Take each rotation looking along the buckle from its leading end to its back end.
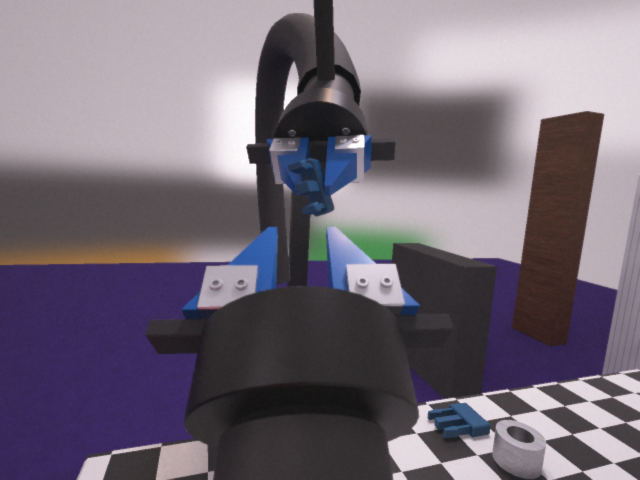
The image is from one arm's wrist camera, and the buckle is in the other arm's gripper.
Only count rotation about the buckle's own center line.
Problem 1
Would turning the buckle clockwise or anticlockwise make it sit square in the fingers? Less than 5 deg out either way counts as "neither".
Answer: clockwise
